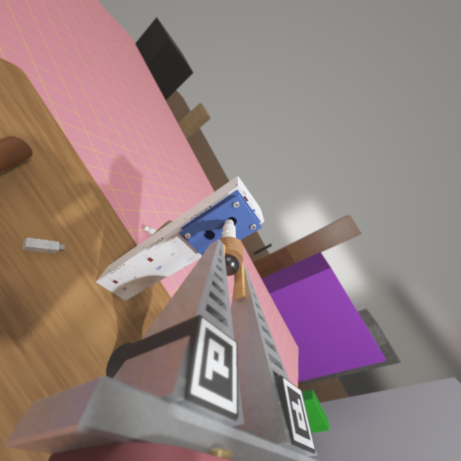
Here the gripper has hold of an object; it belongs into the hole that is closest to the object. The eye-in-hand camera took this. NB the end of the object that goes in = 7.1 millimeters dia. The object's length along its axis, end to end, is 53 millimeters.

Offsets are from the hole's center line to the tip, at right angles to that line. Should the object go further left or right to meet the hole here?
right
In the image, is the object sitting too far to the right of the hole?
No
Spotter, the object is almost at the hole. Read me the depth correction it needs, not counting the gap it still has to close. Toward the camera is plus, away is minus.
+1.7 mm
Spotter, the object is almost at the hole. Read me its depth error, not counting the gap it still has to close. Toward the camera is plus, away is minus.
-1.7 mm
